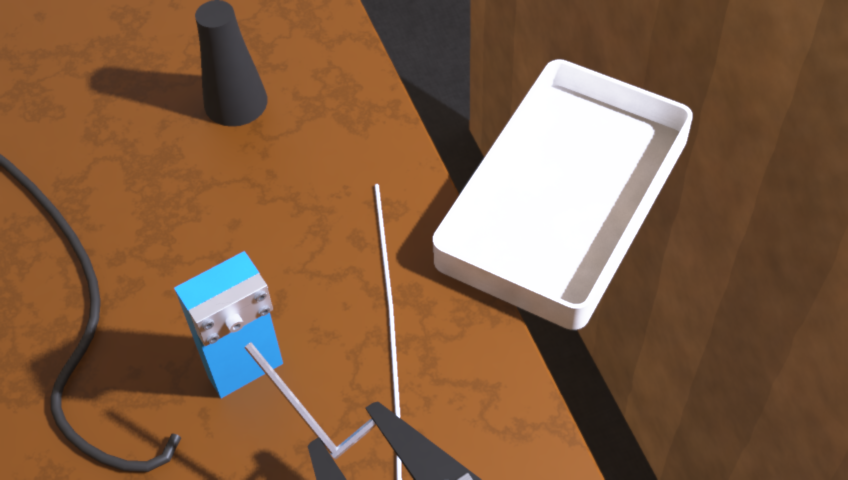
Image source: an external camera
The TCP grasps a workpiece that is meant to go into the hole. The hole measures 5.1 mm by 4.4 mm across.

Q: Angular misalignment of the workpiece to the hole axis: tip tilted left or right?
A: Left

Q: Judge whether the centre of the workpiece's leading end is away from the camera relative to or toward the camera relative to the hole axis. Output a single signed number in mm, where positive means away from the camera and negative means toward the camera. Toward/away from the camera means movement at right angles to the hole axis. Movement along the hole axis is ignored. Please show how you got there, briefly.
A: Tip at (247, 344), hole at (237, 326)
Gap along the axis ≈ 15.8 mm
Pushed straight in, it lands at (234, 324)
Its miss has a component of 4.0 px toward the camera
Scale that way ≈ 0.95 px/mm
Offset = 4.0 / 0.95 = 4.2 mm
Answer: -4.2

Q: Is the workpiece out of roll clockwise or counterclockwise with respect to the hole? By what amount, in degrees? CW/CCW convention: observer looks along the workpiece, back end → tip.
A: Hard to tell from this view: probably between 5° clockwise and 47° counterclockwise. A closer look or another angle would help.

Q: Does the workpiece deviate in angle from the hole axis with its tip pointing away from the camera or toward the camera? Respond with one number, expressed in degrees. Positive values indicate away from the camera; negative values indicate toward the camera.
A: -26
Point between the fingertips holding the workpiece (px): (342, 423)
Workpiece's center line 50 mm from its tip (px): (305, 416)
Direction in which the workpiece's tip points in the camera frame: [-0.64, -0.77, 0.05]
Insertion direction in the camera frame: [-0.54, -0.68, 0.49]
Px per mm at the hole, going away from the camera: 0.9
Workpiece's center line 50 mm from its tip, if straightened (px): (292, 414)
